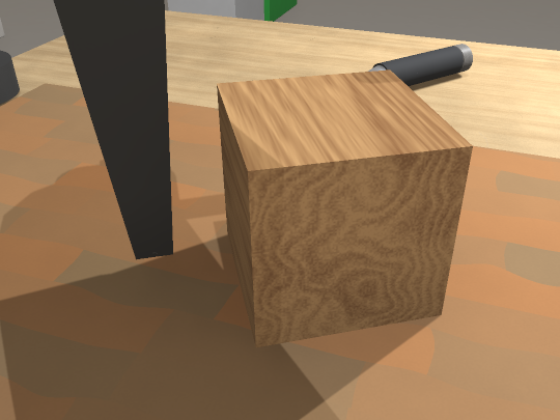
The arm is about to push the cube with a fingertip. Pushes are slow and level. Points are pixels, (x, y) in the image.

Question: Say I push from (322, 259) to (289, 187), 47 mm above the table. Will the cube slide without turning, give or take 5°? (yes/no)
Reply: no
